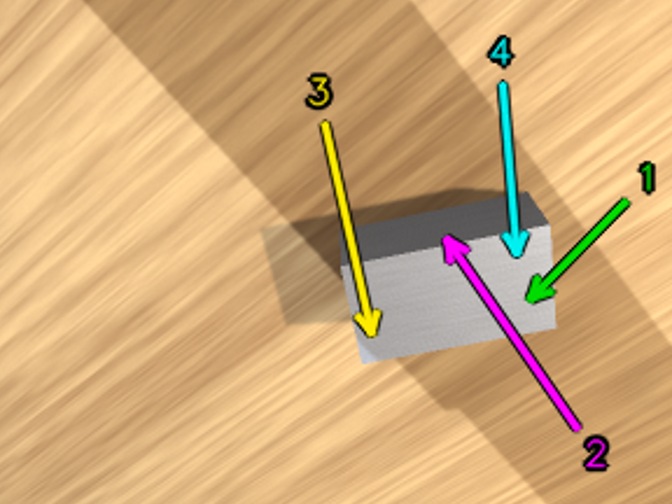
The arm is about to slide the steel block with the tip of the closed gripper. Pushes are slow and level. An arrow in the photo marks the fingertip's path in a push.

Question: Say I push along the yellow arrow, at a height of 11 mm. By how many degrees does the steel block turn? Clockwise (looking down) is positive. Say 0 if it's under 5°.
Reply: -51
